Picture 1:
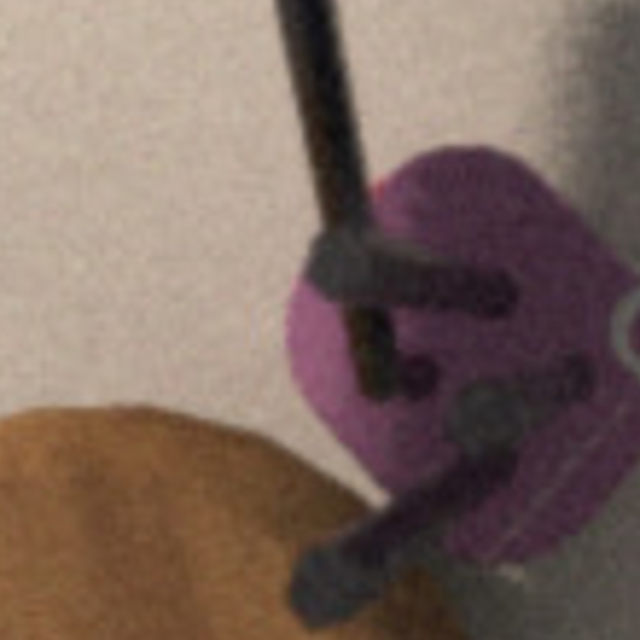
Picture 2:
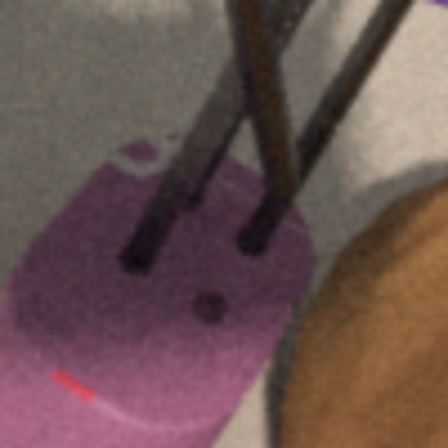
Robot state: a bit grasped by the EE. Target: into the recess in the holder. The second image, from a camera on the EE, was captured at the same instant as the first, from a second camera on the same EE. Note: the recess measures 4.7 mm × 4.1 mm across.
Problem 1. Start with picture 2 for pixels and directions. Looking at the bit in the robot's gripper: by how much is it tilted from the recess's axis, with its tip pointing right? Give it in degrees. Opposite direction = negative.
22
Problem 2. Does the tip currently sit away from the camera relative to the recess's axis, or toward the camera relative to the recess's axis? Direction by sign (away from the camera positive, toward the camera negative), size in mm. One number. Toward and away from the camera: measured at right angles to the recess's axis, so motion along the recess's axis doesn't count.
0.0
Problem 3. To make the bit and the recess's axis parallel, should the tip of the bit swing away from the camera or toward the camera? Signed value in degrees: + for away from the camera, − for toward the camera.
-22
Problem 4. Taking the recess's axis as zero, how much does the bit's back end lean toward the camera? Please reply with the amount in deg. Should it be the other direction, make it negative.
22
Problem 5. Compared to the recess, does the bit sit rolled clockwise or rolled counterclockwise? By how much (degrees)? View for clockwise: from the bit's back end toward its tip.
Unclear from this view: somewhere between 4° clockwise and 28° counterclockwise. A closer look or another angle would help.
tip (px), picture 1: (381, 384)
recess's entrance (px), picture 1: (417, 377)
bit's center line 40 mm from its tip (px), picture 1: (318, 64)
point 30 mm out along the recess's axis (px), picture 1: (360, 387)
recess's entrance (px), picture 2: (209, 306)
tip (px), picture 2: (283, 184)
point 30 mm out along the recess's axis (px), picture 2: (321, 121)
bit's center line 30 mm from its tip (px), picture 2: (248, 9)
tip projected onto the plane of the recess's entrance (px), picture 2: (210, 306)
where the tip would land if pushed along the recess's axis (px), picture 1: (417, 378)
